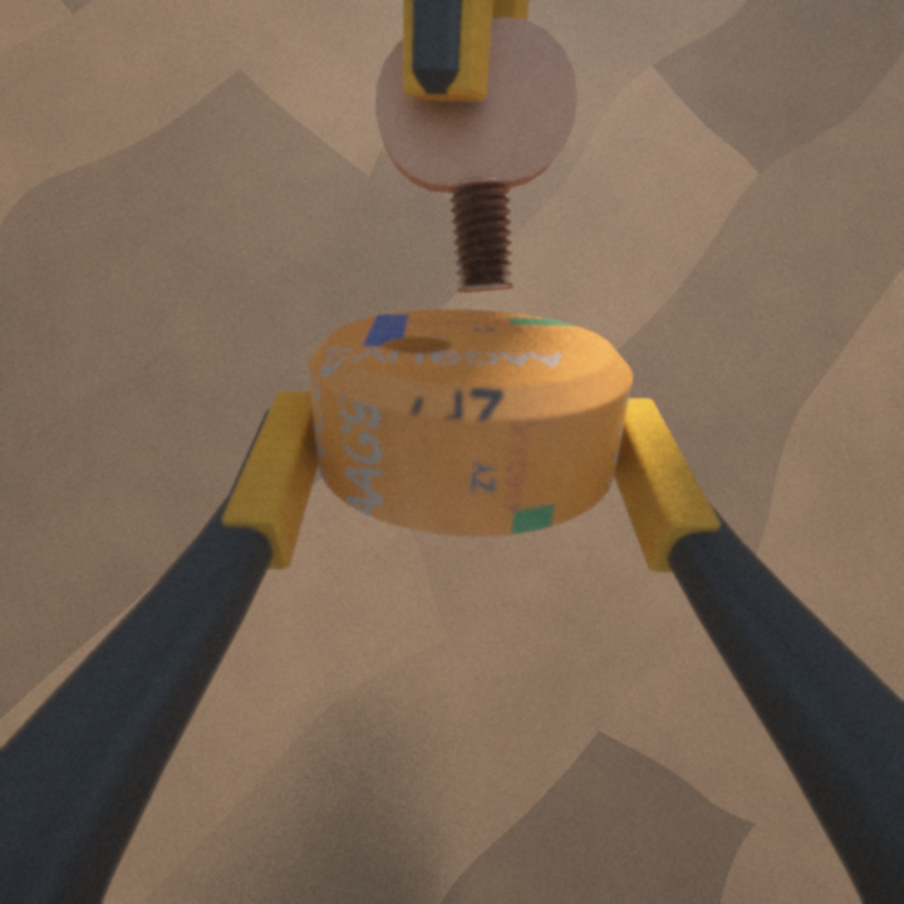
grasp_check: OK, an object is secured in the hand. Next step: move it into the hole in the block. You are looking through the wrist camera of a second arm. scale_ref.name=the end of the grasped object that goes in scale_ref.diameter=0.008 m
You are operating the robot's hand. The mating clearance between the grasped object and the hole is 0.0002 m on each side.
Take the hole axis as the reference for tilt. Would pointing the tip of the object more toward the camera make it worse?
Yes
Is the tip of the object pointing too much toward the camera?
Yes
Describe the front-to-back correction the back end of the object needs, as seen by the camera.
Leaning toward the camera
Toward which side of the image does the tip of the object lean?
Right
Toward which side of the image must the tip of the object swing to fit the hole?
Left
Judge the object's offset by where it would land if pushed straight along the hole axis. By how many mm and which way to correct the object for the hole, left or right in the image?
8.6 mm left
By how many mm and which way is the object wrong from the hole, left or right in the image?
8.6 mm right
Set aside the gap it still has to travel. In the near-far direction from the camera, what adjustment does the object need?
Move it nearer the camera.
